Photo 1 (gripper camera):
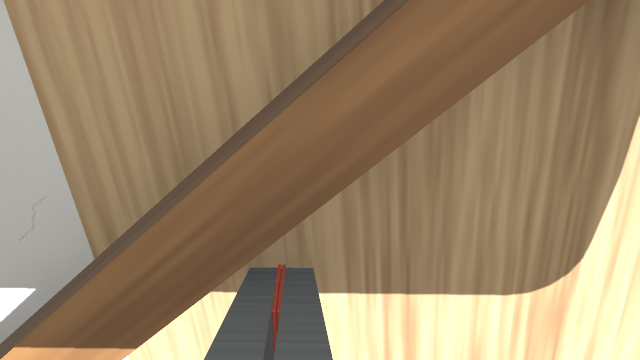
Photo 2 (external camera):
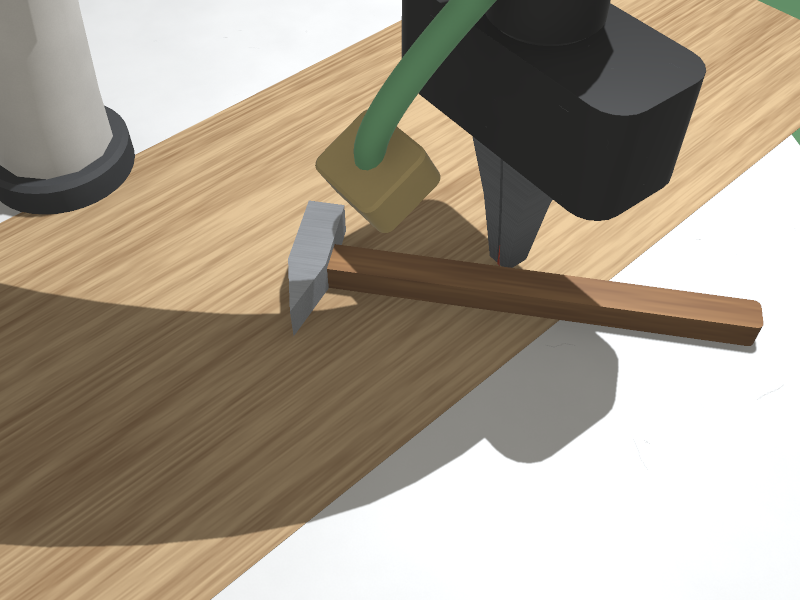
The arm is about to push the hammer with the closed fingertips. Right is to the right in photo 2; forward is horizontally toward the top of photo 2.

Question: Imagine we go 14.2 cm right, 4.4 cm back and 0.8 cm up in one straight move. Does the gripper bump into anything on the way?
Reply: Yes
